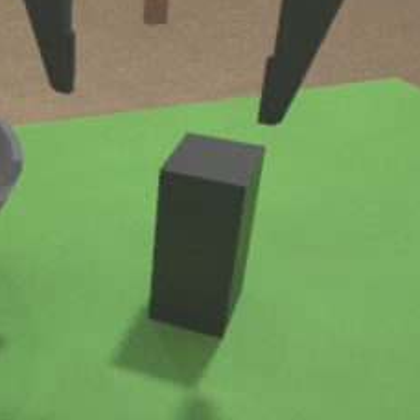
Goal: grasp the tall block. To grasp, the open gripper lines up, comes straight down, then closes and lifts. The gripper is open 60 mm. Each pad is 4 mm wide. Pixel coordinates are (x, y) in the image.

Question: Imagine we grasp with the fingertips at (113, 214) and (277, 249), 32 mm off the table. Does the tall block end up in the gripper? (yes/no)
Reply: yes
